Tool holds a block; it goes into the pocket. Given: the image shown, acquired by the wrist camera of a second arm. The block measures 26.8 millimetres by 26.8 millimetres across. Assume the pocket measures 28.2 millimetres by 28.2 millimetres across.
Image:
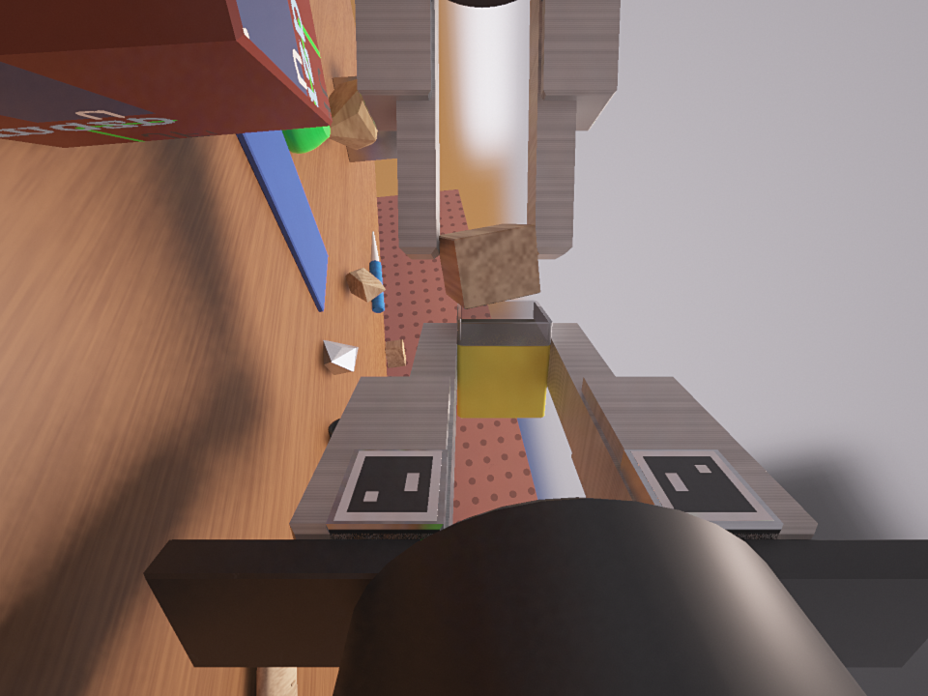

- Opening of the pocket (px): (500, 310)
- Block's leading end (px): (490, 294)
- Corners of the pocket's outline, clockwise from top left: (461, 300), (533, 300), (548, 322), (460, 322)
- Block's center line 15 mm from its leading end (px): (484, 252)
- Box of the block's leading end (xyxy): [447, 281, 539, 309]
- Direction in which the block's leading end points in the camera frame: [0.15, 0.92, 0.35]
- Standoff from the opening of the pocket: 4.8 mm
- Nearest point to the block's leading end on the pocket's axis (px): (501, 297)
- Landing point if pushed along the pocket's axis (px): (489, 307)
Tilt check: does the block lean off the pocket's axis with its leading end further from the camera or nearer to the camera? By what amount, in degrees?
1 deg further
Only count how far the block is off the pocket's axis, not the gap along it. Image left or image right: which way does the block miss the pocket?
Image left
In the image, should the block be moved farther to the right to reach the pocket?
Yes
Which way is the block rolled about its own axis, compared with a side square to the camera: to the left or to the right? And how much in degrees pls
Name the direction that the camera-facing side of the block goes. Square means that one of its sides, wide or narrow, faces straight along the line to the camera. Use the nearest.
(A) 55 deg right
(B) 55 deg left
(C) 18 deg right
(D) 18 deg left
C
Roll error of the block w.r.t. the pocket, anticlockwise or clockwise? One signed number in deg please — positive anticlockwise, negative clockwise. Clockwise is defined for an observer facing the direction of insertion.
16
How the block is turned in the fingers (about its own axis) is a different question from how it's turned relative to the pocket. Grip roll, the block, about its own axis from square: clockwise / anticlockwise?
Anticlockwise
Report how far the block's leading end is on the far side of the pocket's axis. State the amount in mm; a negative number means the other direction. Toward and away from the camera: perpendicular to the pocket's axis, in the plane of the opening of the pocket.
4.5
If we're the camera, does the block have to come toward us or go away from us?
toward us
